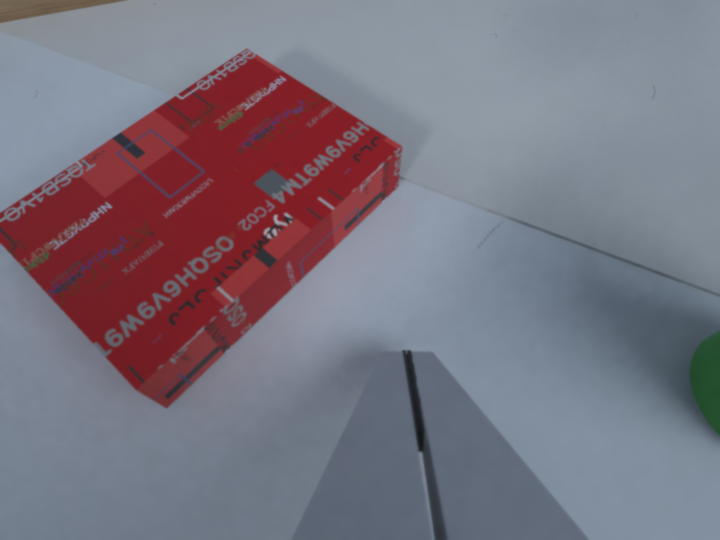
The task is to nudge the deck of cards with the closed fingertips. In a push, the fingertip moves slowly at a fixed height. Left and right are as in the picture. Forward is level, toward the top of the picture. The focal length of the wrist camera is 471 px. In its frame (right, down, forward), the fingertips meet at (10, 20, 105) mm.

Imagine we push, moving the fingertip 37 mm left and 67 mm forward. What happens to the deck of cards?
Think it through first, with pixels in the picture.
The push goes from (406, 358) to (269, 135).
In the picture, it goes mostly up.
The center of mass is at (212, 203). Projected to the push's height, it's at (214, 208).
The push's line passes right of the center of mass.
Pushing up, right of the center of mass, turns it counterclockwise.
Answer: It slides, and turns counterclockwise by about 35° (seen from above).
